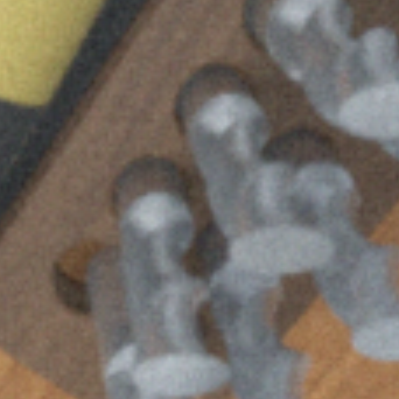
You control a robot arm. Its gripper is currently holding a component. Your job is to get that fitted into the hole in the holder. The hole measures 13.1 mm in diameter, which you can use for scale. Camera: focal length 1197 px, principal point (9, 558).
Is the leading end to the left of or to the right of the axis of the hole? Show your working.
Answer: Leading end at (117, 275), hole at (90, 279)
Gap along the axis ≈ 2.3 mm
Pushed straight in, it lands at (117, 271)
Its miss has a component of 27.3 px right
Scale that way ≈ 5.66 px/mm
Offset = 27.3 / 5.66 = 4.8 mm
Answer: right
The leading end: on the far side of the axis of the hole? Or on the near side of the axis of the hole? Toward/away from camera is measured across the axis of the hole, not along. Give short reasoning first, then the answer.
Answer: Leading end at (117, 275), hole at (90, 279)
Gap along the axis ≈ 2.3 mm
Pushed straight in, it lands at (117, 271)
Its miss has a component of 6.9 px to the near side
Scale that way ≈ 5.51 px/mm
Offset = 6.9 / 5.51 = 1.3 mm
Answer: near side
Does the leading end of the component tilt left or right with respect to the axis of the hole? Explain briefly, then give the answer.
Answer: Leading end at (117, 275)
50 mm back along its center line: (147, 390)
If it were straight, that would be at (125, 388)
The difference has a component of 22.1 px right
At about 7.2 px/mm, that's 22.1 / 7.2 = 3.1 mm
Its tail end leans asin(3.1 / 50) = 4° that way, so its leading end points left
Answer: left
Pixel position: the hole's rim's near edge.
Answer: (89, 243)
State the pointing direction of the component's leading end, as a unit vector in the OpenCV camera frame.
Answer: [-0.01, -0.52, 0.85]
